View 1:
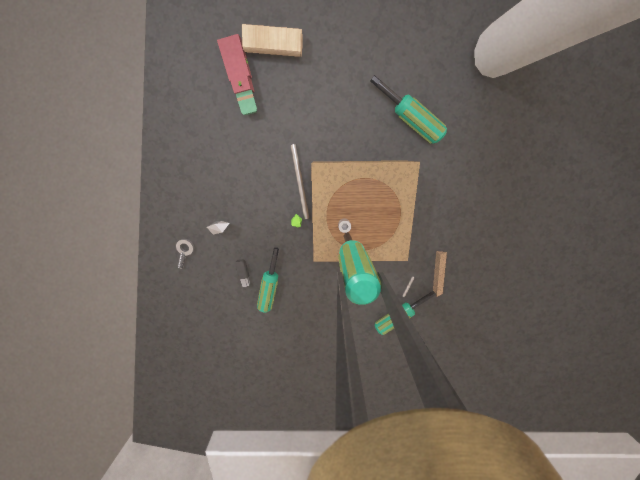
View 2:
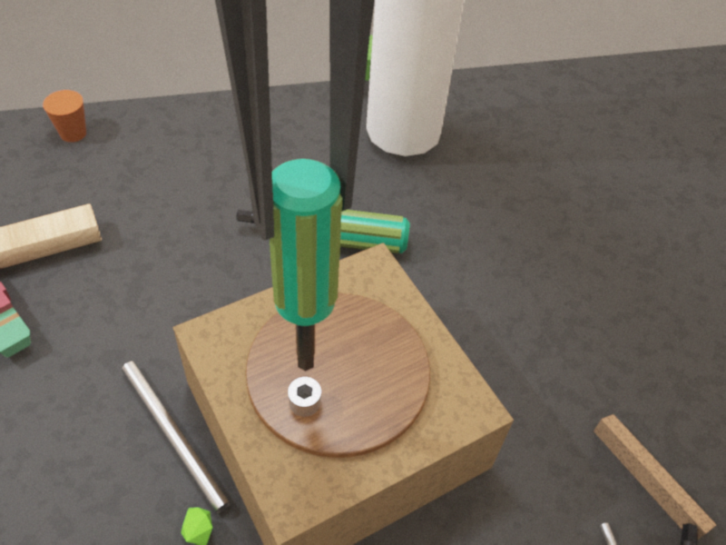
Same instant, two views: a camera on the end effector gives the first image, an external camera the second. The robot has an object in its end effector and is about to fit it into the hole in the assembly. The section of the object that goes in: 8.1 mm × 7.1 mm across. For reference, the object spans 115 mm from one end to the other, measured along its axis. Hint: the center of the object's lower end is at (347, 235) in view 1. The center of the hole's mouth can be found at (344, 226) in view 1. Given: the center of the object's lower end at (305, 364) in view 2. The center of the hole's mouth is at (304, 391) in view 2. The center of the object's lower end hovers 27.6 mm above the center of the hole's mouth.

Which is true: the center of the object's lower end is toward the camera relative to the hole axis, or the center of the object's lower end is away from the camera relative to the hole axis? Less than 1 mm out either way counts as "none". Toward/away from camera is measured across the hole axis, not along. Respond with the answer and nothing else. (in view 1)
away

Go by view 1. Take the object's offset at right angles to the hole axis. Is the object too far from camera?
Yes

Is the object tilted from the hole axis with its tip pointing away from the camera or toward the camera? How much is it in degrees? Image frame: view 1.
0°
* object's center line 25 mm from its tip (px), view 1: (349, 243)
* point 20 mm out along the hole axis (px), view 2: (304, 369)
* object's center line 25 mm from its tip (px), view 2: (305, 332)
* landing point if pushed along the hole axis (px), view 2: (306, 394)
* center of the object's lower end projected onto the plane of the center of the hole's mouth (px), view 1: (344, 228)

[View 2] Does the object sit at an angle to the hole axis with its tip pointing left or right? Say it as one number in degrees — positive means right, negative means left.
0

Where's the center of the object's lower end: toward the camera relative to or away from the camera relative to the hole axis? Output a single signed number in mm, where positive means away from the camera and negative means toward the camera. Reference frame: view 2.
-1.6

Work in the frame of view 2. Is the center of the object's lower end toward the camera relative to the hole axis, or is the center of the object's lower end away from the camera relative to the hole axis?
toward
